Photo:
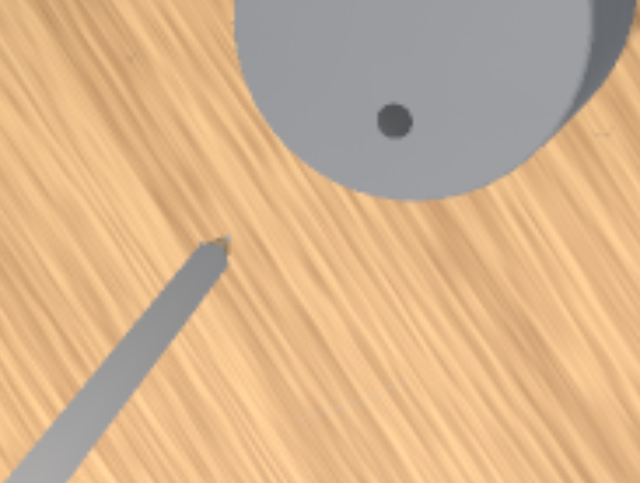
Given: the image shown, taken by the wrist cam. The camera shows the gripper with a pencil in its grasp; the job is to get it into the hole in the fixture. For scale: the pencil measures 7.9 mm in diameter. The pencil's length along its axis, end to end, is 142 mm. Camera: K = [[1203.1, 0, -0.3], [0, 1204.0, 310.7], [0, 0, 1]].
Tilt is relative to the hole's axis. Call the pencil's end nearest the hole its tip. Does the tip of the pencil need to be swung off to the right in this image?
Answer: Yes.

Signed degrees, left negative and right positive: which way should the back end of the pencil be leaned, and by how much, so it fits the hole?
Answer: -12°

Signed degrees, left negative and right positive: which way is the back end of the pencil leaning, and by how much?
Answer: +12°
